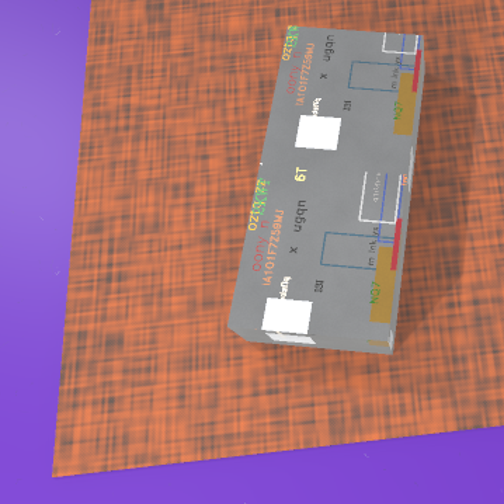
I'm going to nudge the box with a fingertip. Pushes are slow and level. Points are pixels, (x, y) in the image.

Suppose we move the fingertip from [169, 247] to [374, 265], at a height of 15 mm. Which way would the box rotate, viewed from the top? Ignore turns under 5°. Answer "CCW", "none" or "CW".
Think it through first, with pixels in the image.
In the image, it goes mostly right.
The center of mass is at [338, 183].
The push's line passes below the center of mass.
Pushing right, below the center of mass, turns it counterclockwise.
Answer: CCW
